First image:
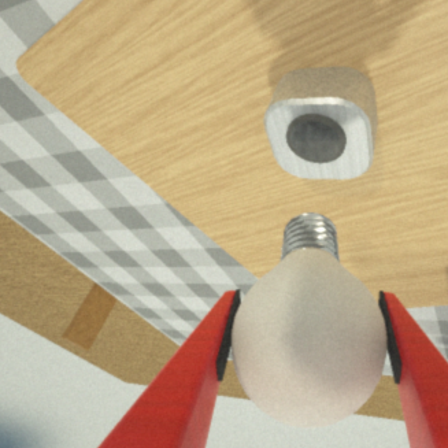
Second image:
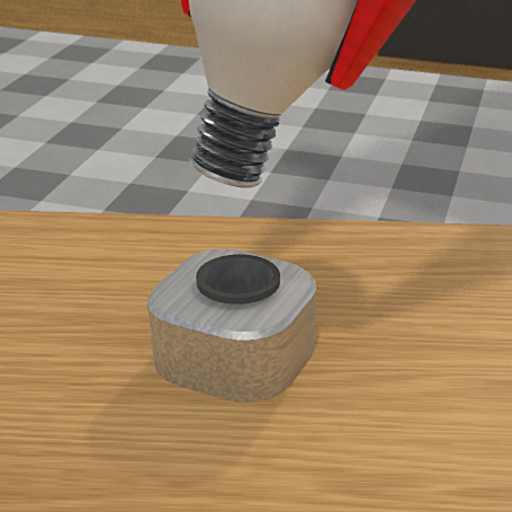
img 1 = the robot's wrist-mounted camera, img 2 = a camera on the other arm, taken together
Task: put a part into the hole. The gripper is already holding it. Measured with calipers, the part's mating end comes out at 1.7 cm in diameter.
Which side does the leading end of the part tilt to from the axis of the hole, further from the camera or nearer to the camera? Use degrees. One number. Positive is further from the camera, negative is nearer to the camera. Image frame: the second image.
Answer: -6
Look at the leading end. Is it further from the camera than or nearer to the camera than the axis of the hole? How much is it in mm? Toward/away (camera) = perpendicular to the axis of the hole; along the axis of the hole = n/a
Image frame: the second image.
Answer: nearer, 10 mm
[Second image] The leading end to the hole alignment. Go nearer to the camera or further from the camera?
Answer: further
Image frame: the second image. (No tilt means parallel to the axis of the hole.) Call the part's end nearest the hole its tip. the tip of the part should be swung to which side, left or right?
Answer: right
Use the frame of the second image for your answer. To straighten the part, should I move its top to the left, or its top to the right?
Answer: Top to the left
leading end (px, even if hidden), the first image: (310, 232)
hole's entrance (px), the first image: (315, 141)
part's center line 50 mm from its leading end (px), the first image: (308, 389)
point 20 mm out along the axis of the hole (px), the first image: (303, 183)
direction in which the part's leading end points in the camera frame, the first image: [0.01, -0.53, 0.85]
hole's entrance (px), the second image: (238, 275)
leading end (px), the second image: (224, 172)
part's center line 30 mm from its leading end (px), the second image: (264, 35)
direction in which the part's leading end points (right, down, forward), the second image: [-0.33, 0.81, 0.49]
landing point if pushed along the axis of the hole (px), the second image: (230, 295)
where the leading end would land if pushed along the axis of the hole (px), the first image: (327, 161)
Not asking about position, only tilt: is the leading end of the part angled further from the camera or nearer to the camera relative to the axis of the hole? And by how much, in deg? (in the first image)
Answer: further, 18°
